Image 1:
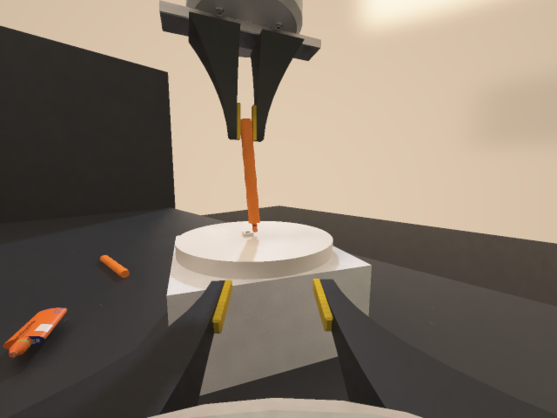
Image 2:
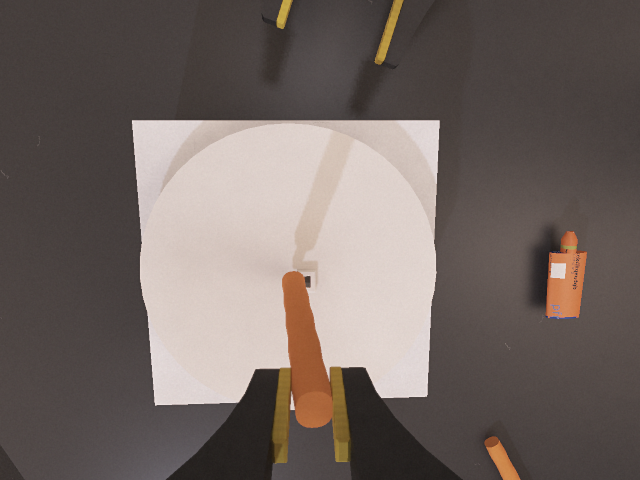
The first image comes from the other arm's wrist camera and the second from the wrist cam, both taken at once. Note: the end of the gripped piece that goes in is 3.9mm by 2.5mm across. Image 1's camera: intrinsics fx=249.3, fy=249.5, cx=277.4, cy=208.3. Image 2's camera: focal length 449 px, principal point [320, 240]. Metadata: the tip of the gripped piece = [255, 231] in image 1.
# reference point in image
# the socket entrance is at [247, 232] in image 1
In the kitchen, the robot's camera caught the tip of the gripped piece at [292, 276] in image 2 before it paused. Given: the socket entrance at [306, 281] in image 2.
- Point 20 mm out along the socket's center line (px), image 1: [247, 201]
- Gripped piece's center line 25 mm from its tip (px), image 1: [251, 192]
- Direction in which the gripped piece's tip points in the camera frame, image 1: [0.08, 0.99, 0.10]
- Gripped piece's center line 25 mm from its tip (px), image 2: [297, 307]
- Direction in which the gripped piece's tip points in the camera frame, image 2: [-0.11, -0.25, 0.96]
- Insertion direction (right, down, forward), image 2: [-0.05, -0.19, 0.98]
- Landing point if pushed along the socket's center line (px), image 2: [292, 276]
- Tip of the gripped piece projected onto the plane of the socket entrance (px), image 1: [255, 232]
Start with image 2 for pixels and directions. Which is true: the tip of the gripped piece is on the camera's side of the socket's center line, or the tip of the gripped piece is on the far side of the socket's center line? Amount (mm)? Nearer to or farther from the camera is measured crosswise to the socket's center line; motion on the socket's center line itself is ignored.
2 mm to the camera's side
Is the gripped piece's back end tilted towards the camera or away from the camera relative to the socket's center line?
Away
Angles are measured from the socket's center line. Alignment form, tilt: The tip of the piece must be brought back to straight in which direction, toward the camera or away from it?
The tip must be brought back 4° away from the camera.
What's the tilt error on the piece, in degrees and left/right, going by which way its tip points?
4° left
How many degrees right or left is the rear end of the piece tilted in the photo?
4° right.
